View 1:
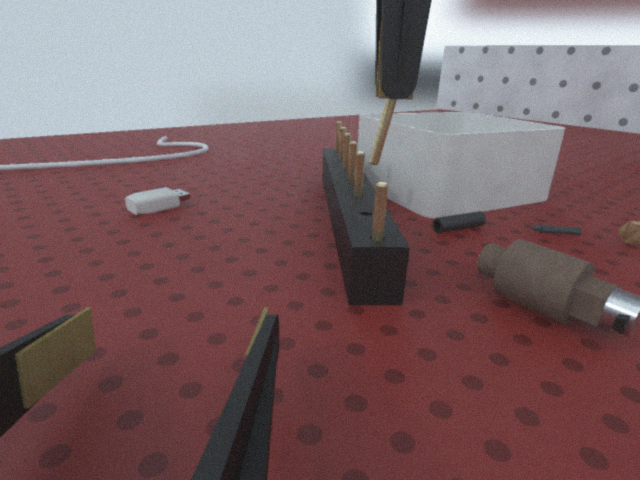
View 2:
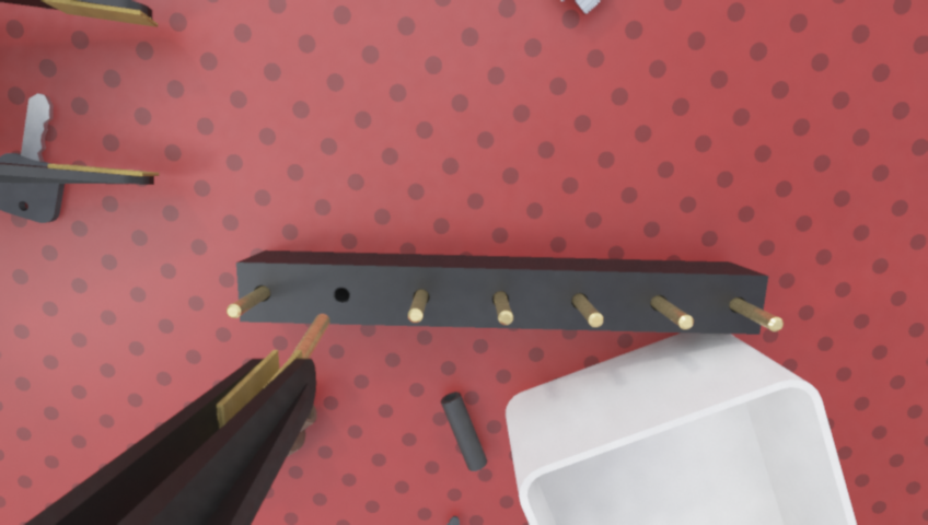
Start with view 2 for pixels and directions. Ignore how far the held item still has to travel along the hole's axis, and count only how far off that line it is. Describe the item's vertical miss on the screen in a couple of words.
Too far down

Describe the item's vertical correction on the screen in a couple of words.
Move it up

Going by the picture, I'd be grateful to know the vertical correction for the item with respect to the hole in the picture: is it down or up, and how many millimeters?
Up, 1.5 mm

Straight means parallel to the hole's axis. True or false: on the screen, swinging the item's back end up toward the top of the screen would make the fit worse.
False

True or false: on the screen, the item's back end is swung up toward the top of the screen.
False
